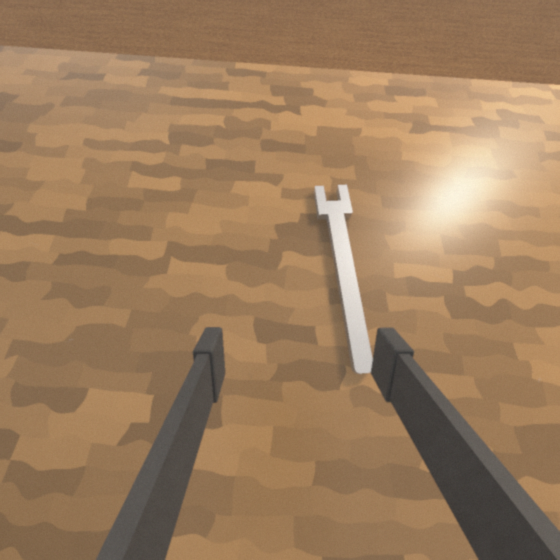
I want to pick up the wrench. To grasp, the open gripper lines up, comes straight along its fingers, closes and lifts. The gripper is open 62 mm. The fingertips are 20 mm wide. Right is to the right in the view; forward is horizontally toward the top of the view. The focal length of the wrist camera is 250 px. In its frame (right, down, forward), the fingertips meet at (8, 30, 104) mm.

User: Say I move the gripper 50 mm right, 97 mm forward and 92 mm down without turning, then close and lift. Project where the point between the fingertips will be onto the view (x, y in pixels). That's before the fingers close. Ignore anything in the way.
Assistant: (342, 250)

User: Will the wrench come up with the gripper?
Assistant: Yes.
